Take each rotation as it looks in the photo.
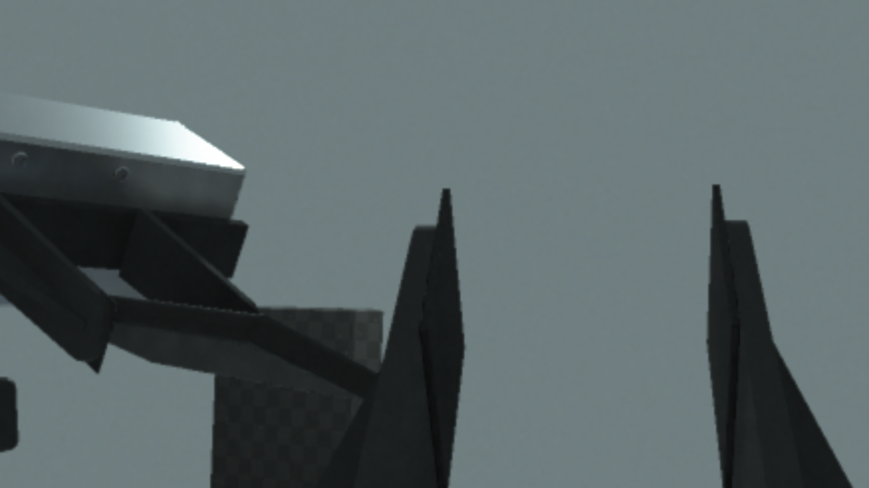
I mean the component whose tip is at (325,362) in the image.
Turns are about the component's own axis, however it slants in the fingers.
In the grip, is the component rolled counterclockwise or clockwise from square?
clockwise
